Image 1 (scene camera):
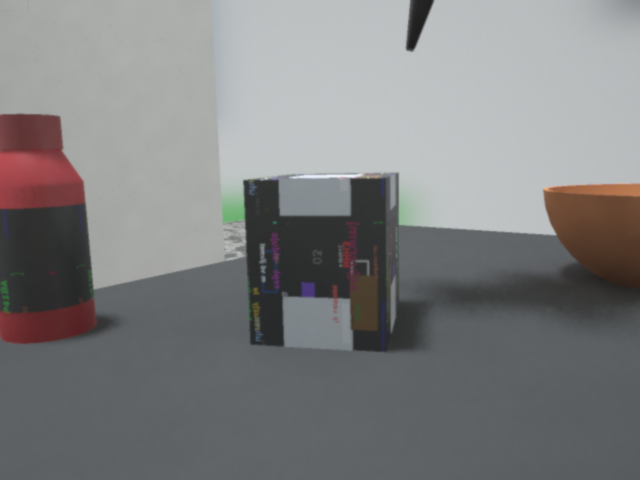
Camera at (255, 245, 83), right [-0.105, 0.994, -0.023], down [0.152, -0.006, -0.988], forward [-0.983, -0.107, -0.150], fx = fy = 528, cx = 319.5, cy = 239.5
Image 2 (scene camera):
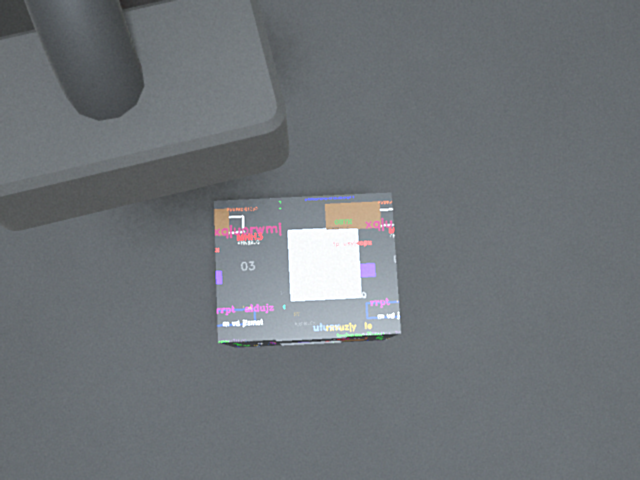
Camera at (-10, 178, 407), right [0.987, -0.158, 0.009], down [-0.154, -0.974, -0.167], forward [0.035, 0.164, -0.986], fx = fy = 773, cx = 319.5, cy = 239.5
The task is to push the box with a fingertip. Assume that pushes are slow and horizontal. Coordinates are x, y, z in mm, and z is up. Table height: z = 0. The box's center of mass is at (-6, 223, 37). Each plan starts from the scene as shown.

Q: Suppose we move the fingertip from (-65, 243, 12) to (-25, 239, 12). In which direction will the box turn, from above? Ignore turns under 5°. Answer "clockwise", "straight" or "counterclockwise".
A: clockwise

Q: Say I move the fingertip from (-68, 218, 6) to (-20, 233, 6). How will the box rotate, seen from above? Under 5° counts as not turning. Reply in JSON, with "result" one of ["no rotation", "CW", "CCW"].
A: {"result": "CW"}

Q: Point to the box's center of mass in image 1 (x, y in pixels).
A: (331, 250)

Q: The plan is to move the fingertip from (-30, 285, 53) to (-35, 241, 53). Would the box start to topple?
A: No

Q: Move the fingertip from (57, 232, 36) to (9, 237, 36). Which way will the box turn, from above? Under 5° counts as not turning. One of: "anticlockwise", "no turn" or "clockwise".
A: anticlockwise

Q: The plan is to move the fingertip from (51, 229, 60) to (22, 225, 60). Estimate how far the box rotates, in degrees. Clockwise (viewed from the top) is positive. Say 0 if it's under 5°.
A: 0

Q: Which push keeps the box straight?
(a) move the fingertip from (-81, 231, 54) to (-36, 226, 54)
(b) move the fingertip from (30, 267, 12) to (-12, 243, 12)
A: (a)
